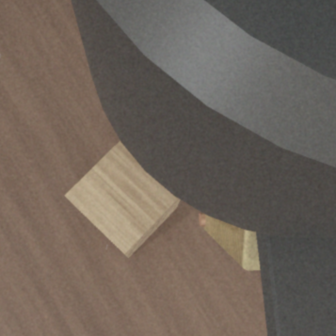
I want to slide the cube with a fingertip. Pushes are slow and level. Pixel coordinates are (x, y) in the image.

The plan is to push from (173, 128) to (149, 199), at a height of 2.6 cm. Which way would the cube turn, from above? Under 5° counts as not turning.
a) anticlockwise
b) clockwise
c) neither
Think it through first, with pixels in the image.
In the image, it goes mostly down.
The center of mass is at (126, 202). Projected to the push's height, it's at (124, 198).
The push's line passes right of the center of mass.
Pushing down, right of the center of mass, turns it clockwise.
Answer: b
